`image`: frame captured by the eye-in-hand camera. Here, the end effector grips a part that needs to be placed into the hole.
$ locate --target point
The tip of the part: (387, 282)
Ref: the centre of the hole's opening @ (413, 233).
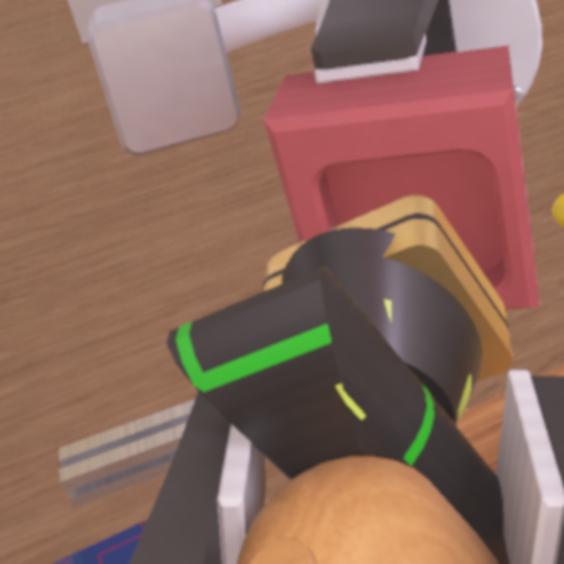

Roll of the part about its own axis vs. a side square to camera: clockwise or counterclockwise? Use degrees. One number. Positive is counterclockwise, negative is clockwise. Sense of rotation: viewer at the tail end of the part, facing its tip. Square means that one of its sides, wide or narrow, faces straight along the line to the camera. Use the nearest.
29

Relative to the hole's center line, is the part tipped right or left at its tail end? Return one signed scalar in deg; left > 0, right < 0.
-6

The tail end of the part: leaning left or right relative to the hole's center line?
right

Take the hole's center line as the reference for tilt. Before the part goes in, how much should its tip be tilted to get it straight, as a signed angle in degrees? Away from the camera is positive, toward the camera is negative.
+4°

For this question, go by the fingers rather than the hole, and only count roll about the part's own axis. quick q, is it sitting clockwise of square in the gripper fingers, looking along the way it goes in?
no

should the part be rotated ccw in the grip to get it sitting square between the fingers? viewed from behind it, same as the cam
no

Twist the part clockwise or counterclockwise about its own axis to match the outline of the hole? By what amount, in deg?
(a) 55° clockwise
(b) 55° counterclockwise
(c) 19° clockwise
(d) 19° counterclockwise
c

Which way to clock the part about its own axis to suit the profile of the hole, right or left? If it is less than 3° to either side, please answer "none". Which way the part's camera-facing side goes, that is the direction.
right

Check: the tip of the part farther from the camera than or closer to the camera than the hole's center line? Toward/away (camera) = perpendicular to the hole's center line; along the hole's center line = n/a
closer

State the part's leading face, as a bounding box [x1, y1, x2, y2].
[266, 188, 503, 362]

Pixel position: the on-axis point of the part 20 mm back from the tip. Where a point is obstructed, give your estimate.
(388, 413)

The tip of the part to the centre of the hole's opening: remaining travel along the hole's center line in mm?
23.0 mm

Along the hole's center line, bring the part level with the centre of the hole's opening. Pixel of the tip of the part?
(401, 186)

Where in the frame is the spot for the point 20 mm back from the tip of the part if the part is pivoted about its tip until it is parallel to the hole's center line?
(369, 401)
